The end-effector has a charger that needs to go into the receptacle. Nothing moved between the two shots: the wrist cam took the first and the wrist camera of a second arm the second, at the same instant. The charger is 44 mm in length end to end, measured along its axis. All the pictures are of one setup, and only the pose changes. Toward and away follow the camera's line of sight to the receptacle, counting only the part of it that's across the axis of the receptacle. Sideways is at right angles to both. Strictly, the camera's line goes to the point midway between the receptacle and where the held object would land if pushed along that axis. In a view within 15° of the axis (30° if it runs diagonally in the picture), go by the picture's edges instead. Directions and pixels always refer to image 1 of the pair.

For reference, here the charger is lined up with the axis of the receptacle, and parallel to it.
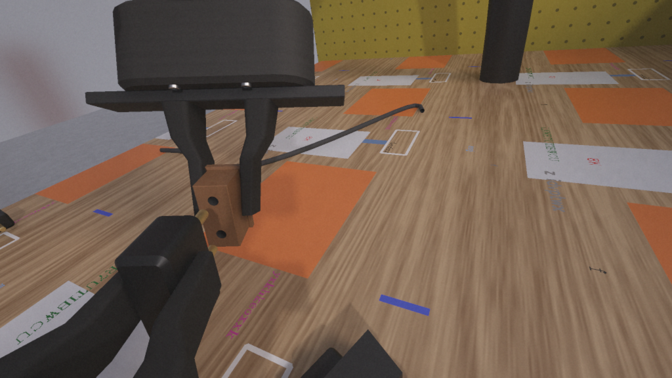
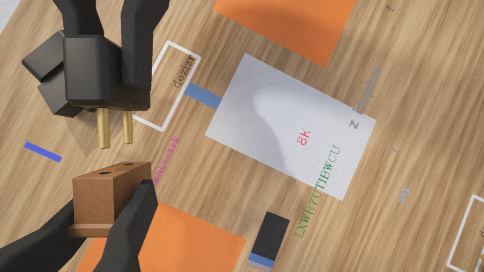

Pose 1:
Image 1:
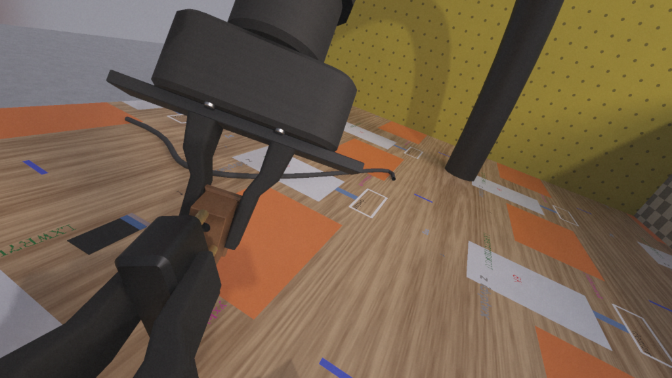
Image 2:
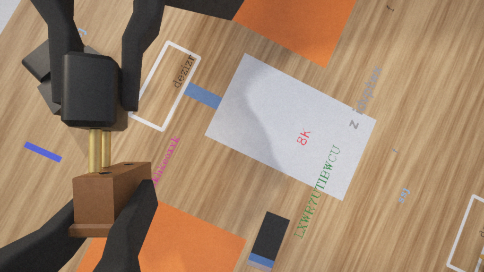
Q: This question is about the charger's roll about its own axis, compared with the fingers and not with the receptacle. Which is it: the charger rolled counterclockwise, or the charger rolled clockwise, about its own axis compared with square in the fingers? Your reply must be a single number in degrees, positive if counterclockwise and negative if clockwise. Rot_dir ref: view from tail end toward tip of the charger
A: 0
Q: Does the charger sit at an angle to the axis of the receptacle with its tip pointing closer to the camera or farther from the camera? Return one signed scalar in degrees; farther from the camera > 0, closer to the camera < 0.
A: -5
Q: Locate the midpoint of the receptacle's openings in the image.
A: (200, 244)
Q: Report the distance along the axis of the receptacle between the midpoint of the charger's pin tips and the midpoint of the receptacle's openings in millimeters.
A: 1.3 mm

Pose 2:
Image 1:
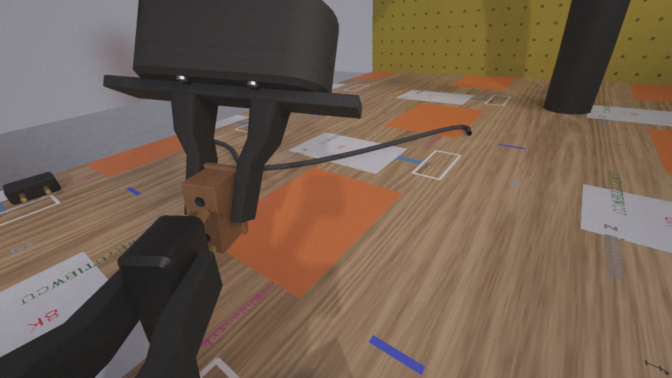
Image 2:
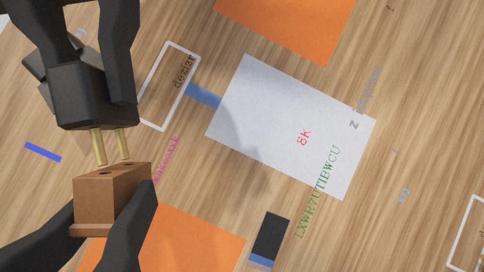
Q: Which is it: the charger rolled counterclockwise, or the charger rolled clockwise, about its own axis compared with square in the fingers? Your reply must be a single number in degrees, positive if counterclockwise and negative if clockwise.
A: -3
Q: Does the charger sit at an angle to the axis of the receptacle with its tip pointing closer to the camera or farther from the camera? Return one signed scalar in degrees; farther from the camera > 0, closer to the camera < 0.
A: 7
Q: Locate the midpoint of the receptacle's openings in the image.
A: (202, 220)
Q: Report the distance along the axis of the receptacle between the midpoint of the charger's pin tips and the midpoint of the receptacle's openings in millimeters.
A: 2.1 mm

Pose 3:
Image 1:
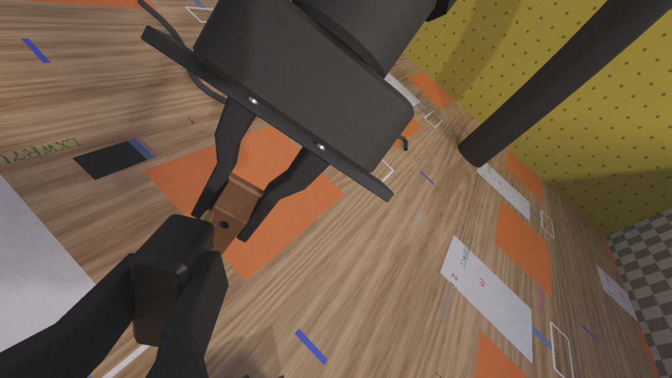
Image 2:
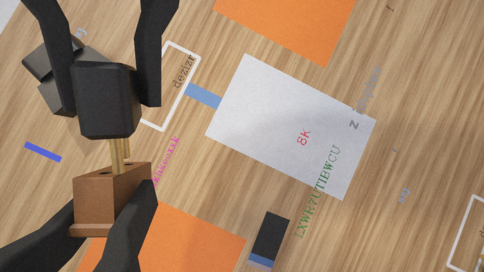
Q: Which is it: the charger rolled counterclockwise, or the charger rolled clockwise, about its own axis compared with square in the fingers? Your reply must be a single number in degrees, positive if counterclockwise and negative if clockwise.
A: -17
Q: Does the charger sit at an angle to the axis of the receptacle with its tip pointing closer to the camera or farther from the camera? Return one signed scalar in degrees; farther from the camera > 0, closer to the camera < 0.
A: 12
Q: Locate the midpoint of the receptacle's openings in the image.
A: (215, 235)
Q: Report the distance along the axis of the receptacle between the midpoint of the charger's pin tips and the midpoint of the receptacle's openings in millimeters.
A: 2.4 mm

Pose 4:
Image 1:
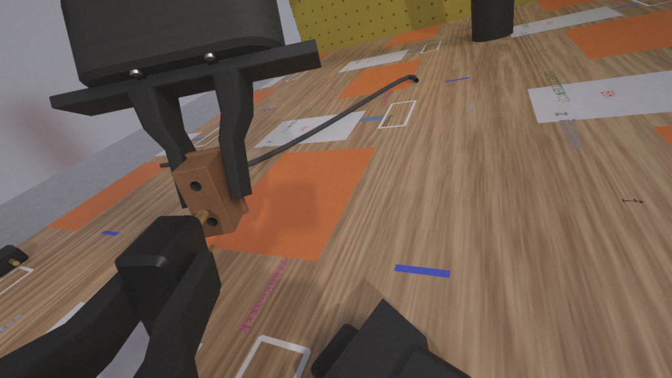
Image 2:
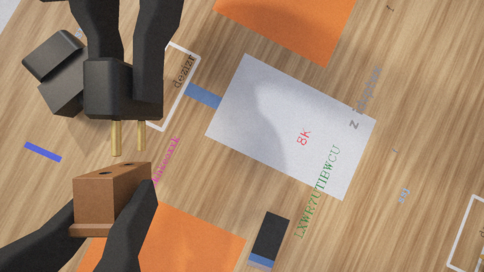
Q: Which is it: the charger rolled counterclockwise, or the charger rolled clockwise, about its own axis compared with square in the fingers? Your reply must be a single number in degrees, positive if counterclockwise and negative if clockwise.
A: 0
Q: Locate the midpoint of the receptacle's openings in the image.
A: (204, 204)
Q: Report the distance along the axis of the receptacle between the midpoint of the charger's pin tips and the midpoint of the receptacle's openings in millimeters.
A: 5.7 mm

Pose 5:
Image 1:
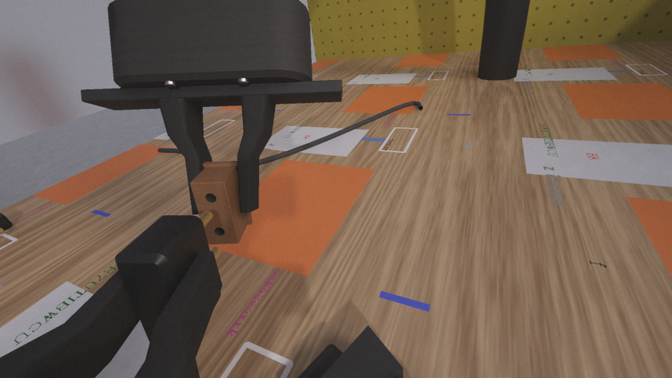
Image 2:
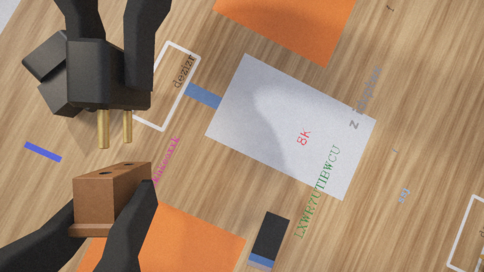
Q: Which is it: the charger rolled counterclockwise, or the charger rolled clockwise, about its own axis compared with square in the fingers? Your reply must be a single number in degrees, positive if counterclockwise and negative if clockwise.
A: 0
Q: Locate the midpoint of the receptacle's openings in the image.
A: (215, 215)
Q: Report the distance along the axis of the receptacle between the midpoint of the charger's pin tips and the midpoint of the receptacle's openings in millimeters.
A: 10.7 mm
